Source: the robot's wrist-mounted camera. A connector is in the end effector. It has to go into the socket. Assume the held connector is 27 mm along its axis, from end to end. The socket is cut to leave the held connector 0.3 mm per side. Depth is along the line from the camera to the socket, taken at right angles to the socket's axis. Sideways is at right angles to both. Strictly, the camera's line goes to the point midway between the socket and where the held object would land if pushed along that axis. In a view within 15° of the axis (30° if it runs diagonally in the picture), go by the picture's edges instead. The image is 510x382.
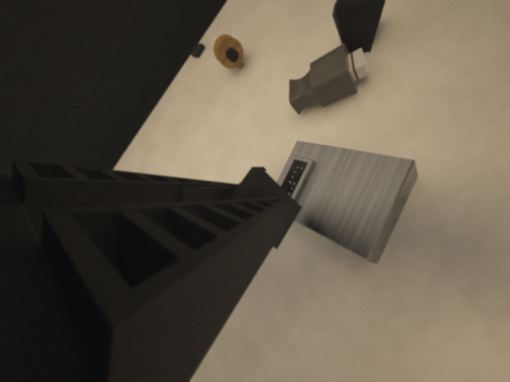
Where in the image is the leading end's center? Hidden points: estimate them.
(284, 225)
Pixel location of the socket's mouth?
(292, 179)
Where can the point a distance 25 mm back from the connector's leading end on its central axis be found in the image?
(245, 192)
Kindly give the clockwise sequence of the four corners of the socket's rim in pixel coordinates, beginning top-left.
(294, 159), (308, 162), (289, 200), (276, 194)
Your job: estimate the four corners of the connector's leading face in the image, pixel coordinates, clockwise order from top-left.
(290, 204), (302, 207), (277, 249), (266, 243)
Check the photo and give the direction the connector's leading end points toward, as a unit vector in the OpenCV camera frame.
[0.67, 0.61, 0.44]
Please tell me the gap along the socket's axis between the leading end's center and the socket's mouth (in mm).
8 mm
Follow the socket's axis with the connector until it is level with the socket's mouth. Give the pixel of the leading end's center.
(293, 228)
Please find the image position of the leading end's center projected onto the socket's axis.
(283, 173)
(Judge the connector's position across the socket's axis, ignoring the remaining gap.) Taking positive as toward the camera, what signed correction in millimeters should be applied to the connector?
-15 mm
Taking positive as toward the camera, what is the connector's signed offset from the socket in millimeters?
+15 mm
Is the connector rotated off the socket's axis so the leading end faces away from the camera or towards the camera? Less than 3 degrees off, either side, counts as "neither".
towards
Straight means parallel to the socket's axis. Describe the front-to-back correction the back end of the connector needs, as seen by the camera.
Leaning toward the camera
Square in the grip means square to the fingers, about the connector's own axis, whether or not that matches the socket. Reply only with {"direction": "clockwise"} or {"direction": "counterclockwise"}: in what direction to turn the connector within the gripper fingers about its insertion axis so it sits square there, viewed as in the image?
{"direction": "counterclockwise"}
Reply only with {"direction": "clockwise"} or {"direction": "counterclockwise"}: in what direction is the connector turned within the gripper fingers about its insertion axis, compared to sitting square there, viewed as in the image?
{"direction": "clockwise"}
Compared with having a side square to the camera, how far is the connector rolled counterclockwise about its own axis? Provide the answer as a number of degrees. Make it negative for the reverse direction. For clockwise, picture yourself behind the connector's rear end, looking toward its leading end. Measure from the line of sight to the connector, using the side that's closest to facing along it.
12.7
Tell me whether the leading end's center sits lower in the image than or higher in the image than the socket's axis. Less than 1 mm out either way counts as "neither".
lower
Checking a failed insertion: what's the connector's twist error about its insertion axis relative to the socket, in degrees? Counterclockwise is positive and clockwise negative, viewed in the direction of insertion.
6.2°
